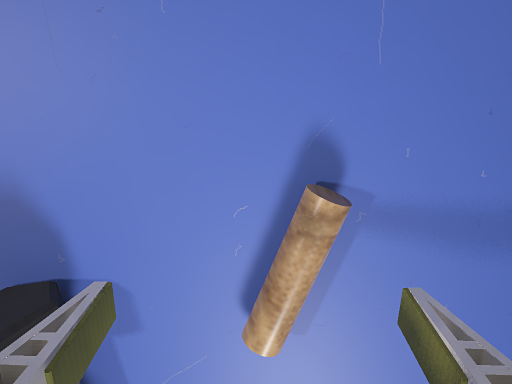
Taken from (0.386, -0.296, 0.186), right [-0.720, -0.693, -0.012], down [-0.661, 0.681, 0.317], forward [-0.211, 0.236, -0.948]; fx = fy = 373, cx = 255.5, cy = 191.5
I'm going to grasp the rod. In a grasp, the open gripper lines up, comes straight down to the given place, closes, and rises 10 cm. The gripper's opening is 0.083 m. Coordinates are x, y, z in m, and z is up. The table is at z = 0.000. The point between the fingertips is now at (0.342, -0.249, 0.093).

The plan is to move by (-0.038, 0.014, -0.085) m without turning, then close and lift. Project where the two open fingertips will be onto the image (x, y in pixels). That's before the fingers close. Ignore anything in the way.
(214, 264) and (368, 267)

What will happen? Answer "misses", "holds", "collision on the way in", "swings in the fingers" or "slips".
holds
